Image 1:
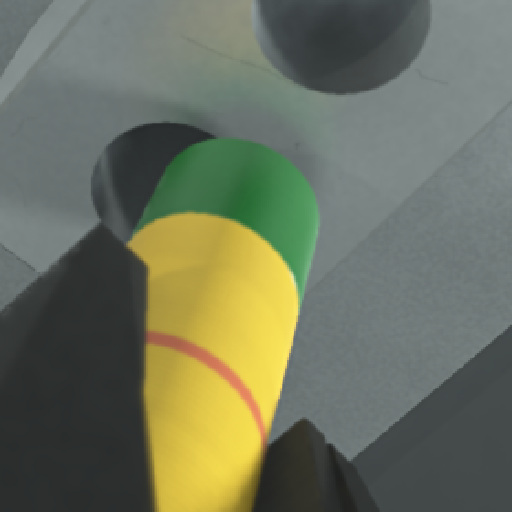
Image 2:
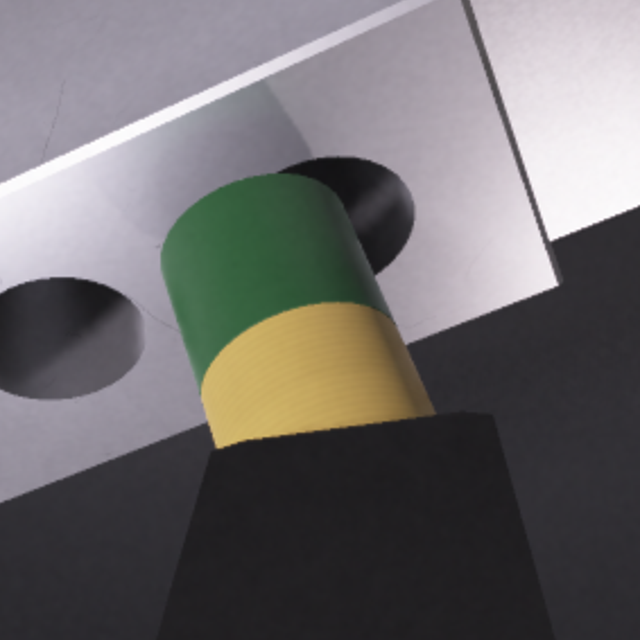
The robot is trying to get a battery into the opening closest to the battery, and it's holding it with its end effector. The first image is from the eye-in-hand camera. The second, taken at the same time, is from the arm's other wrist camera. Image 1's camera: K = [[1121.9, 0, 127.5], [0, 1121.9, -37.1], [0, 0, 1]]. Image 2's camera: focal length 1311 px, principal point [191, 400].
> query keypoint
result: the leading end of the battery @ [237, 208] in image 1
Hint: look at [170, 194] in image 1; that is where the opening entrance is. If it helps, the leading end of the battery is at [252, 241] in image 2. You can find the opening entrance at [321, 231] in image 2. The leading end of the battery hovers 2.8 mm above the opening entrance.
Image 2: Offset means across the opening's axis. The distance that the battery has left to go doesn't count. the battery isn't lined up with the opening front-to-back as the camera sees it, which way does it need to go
back, away from the camera
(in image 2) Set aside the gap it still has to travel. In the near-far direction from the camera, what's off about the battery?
It's too near the camera.
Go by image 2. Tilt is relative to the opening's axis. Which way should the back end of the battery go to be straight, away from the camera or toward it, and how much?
Toward the camera, 5 degrees.
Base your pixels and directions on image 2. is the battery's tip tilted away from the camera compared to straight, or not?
no
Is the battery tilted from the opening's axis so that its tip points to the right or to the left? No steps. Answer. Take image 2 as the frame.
left
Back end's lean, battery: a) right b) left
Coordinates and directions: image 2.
a
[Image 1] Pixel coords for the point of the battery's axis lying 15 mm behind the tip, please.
[199, 312]
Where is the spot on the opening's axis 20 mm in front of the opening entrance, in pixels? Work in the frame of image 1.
[136, 334]
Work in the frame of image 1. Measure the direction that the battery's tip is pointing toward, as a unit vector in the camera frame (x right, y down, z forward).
[0.28, -0.32, 0.90]
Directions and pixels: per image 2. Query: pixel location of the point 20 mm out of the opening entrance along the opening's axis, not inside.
[379, 431]
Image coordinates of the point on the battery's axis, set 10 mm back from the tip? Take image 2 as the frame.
[291, 343]
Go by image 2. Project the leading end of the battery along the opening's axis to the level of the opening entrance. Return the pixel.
[246, 216]
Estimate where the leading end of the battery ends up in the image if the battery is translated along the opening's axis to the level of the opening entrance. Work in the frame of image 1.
[239, 192]
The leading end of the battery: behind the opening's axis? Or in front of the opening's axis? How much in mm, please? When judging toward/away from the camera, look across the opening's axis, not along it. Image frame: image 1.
1.7 mm in front
